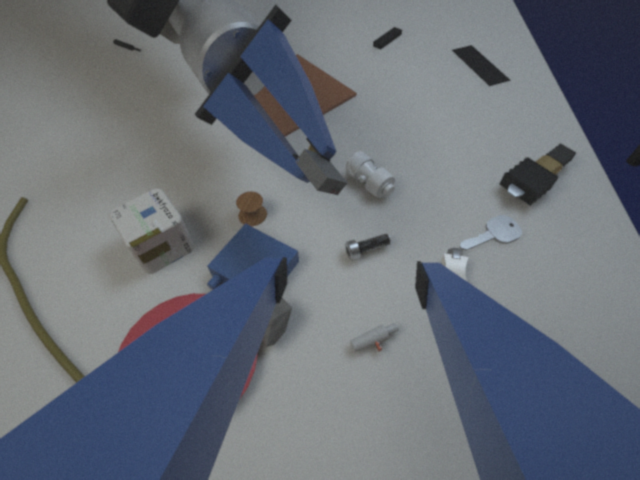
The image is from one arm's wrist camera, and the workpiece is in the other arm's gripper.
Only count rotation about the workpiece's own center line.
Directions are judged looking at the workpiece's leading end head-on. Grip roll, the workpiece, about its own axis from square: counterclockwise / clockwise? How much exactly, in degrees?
counterclockwise, 9°
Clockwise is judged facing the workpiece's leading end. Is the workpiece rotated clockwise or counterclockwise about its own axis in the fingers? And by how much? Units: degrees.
counterclockwise, 9°
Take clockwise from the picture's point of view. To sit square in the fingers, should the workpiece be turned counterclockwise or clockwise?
clockwise
